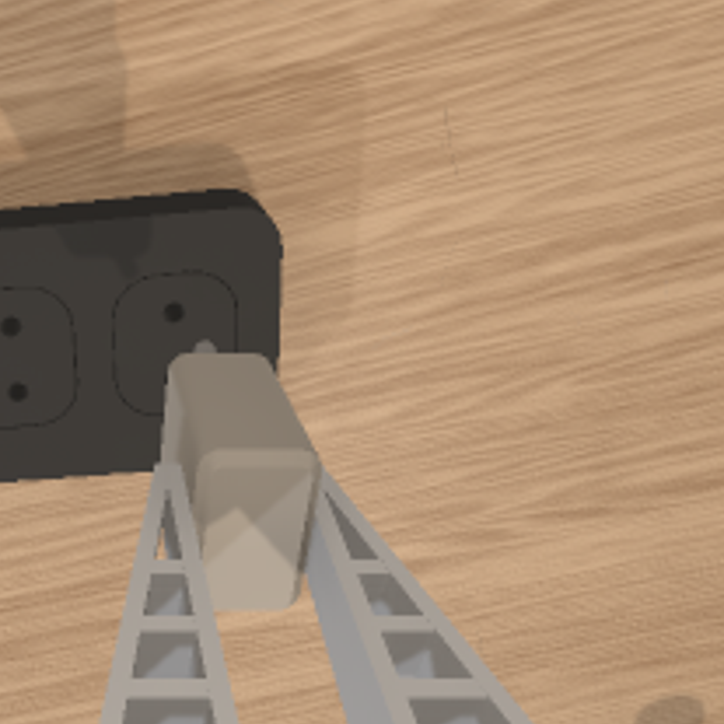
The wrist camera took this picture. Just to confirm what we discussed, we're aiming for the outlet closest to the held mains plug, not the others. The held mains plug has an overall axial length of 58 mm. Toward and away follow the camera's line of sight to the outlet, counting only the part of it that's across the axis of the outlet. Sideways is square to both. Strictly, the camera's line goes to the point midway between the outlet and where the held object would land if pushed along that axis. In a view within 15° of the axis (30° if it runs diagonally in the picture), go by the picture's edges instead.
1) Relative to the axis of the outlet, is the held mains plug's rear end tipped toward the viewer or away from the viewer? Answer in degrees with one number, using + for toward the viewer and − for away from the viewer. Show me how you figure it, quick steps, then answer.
Tip at [199, 389]
50 mm back along its center line: [243, 514]
If it were straight, that would be at [243, 514]
The difference has a component of 0.0 px toward the viewer
At about 4.75 px/mm, that's 0.0 / 4.75 = 0.0 mm
Its rear end leans asin(0.0 / 50) = 0° that way
=> 0
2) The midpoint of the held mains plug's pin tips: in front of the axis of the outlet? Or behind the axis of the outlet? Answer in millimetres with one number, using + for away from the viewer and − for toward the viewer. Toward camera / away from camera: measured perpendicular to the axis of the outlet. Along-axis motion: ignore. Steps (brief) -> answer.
Tip at [199, 389], outlet at [175, 346]
Gap along the axis ≈ 39.0 mm
Pushed straight in, it lands at [176, 323]
Its miss has a component of 21.9 px toward the viewer
Scale that way ≈ 3.53 px/mm
Offset = 21.9 / 3.53 = 6.2 mm
=> -6.2
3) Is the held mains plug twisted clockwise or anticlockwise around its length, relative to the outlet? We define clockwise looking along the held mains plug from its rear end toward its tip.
clockwise
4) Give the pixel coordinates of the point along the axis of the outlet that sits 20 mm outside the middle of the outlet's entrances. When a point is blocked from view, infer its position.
[186, 379]
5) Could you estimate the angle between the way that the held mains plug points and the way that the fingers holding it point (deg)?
12°
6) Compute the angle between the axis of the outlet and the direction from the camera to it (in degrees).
25°
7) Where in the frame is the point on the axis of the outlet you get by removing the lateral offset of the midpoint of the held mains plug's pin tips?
[197, 415]
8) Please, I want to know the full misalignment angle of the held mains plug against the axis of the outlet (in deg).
0°
